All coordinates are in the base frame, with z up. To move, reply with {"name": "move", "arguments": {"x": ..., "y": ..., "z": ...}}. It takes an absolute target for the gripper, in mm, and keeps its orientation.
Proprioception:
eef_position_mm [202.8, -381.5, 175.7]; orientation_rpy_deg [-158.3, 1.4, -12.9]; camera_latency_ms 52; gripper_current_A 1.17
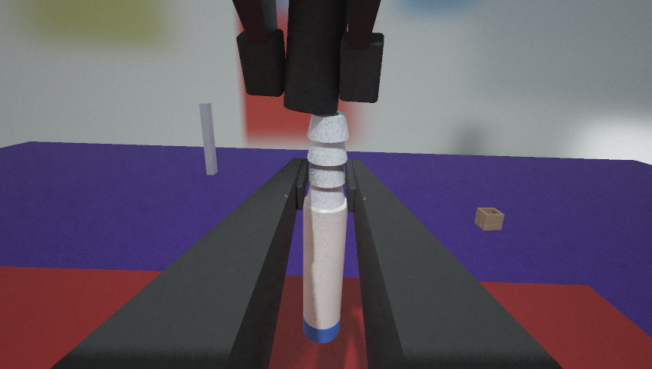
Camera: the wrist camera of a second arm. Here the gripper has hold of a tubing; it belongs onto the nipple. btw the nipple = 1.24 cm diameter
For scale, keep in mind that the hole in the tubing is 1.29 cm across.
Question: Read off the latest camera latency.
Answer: 52 ms
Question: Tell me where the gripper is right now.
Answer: [202.8, -381.5, 175.7]
